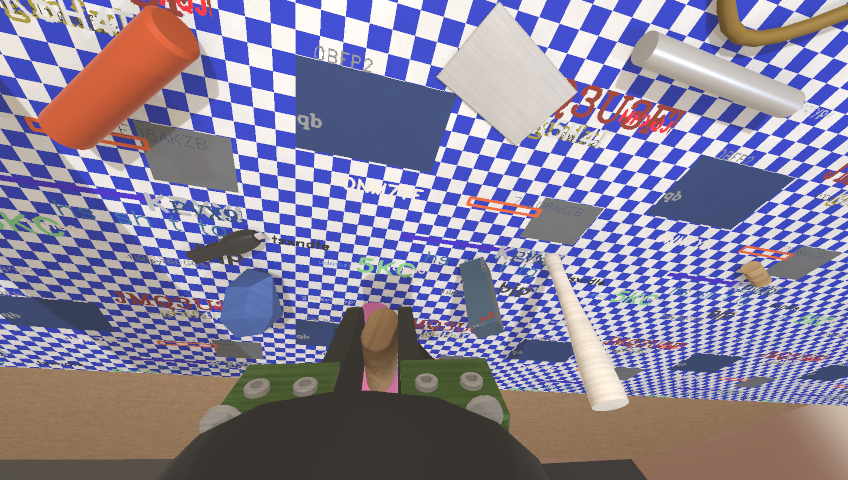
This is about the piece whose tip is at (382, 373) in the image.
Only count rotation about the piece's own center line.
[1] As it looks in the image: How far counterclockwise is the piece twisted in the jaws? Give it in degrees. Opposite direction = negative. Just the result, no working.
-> -19.7
